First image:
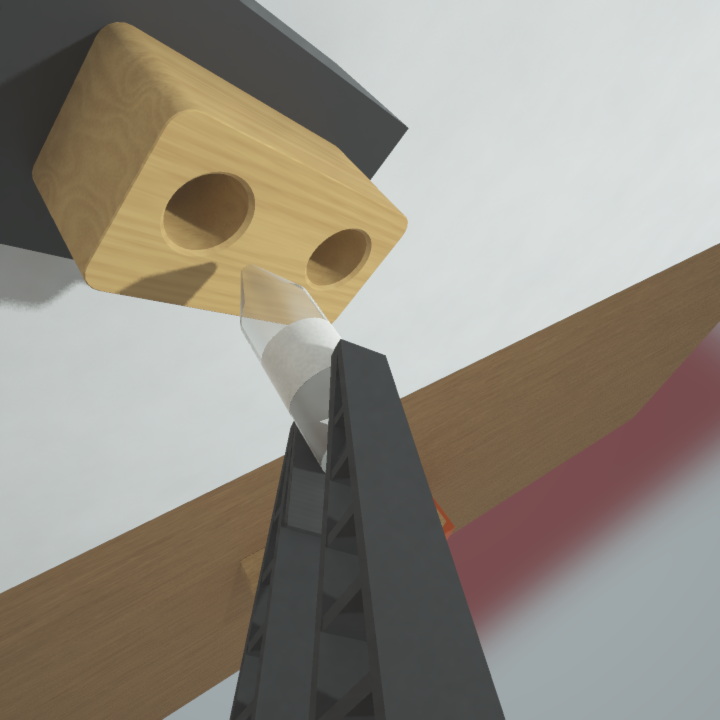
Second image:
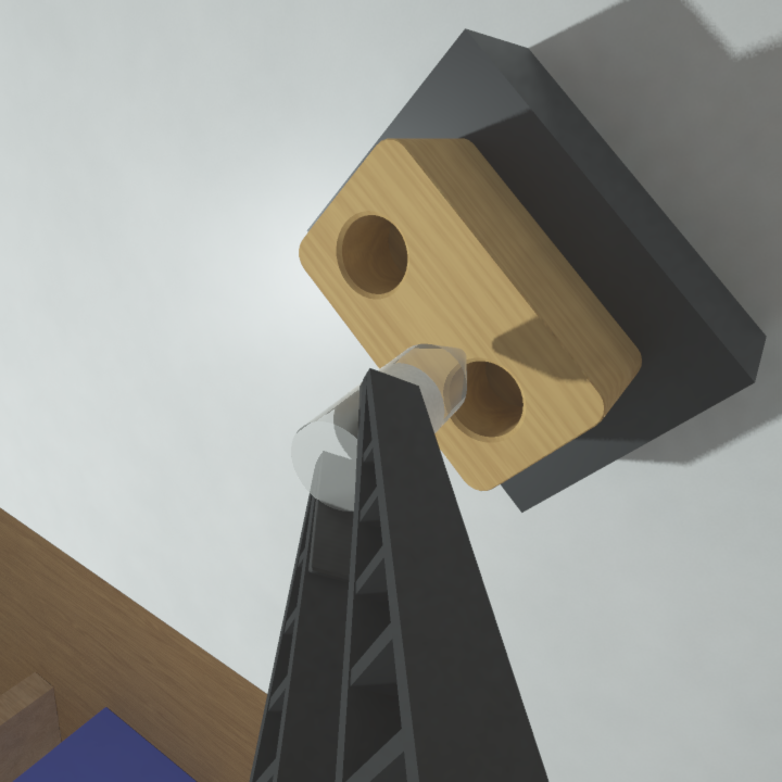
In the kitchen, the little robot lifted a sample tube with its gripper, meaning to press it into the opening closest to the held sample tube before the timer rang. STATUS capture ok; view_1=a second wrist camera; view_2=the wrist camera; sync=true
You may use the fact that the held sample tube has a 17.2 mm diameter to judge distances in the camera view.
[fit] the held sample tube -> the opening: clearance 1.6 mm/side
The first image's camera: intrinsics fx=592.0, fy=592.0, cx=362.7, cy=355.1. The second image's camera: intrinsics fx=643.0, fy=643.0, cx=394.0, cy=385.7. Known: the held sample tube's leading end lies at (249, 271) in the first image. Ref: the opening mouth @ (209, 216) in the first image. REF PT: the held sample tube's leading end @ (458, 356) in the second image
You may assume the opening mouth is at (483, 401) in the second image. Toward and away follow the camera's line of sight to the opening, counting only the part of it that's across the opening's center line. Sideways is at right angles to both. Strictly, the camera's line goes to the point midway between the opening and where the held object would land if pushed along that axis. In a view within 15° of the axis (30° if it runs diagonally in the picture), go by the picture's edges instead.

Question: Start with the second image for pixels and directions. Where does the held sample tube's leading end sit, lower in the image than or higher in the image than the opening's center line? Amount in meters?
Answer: 0.0124 m higher
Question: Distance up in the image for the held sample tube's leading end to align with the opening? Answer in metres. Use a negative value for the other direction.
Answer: -0.0124
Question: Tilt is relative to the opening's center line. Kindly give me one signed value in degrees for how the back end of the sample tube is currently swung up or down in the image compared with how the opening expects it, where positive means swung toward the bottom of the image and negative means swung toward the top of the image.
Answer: +5°
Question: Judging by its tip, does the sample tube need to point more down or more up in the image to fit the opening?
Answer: down
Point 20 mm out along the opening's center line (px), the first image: (250, 272)
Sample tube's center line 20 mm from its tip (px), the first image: (284, 326)
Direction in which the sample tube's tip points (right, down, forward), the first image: [-0.50, -0.68, 0.54]
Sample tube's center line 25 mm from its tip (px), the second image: (410, 398)
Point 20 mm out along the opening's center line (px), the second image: (446, 429)
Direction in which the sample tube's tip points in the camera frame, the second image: [0.47, -0.38, 0.79]
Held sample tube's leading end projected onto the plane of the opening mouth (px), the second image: (472, 348)
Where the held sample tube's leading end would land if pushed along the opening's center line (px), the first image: (234, 251)
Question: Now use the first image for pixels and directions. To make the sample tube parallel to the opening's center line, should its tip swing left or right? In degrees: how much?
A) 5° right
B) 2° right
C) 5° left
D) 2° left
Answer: D
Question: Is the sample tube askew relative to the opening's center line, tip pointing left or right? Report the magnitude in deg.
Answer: 2° right
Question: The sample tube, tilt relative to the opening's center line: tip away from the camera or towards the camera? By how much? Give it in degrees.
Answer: 5° away
